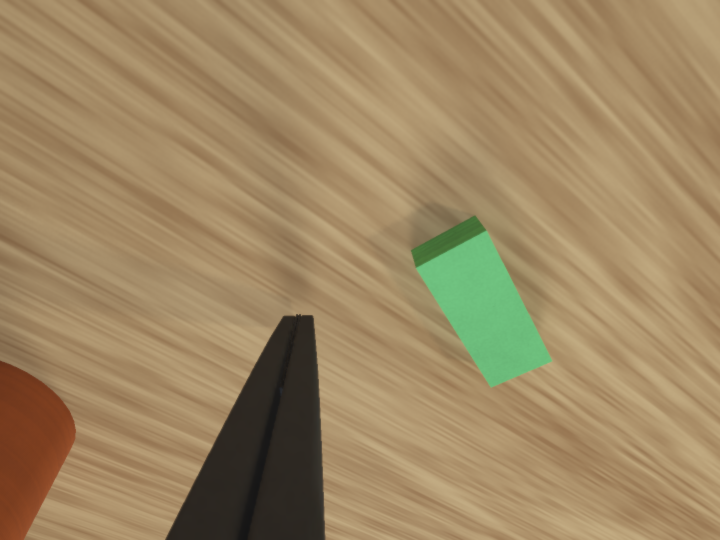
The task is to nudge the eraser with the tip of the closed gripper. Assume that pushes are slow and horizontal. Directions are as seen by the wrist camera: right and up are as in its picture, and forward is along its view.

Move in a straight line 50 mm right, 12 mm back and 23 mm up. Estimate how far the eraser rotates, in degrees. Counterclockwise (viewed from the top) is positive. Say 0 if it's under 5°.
-37

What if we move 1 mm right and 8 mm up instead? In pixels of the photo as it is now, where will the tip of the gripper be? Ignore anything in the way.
[302, 301]

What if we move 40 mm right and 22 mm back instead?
[447, 340]

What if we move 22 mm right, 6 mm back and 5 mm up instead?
[371, 311]

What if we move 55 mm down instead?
[300, 511]
